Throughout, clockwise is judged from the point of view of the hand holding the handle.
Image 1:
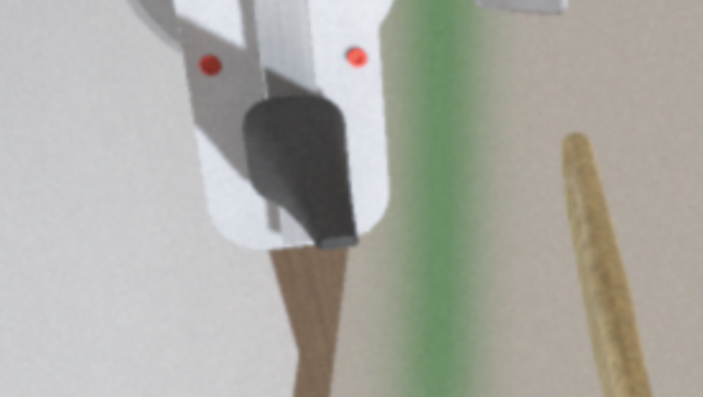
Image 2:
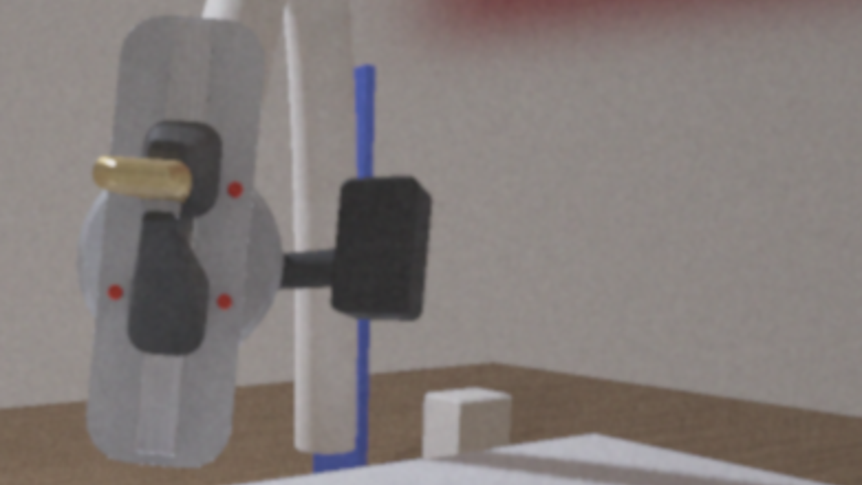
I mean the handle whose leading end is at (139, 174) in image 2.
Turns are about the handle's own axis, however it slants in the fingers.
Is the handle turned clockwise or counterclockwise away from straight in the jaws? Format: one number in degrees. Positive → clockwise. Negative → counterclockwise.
+0.2
